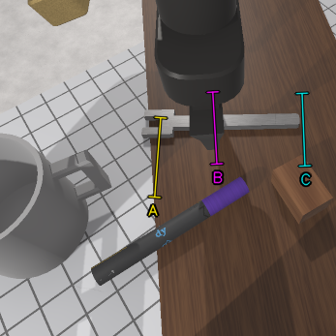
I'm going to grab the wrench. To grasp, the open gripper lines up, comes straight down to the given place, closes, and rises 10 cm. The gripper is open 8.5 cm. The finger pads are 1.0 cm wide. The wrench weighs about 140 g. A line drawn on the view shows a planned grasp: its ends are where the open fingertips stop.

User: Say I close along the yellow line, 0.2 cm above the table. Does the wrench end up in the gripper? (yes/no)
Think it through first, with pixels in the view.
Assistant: Open fingertips: [160, 117] and [154, 197]
Way in: a finger hits the wrench at [161, 114].
Answer: no
